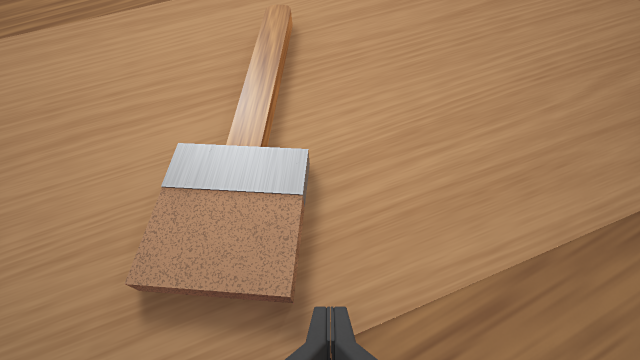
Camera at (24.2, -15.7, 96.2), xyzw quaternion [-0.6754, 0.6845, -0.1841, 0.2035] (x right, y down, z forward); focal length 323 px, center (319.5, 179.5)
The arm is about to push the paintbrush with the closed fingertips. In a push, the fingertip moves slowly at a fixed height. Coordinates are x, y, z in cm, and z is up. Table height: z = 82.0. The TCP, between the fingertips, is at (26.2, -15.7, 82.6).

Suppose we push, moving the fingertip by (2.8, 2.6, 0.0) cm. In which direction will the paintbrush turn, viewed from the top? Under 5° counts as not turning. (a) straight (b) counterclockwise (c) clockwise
c
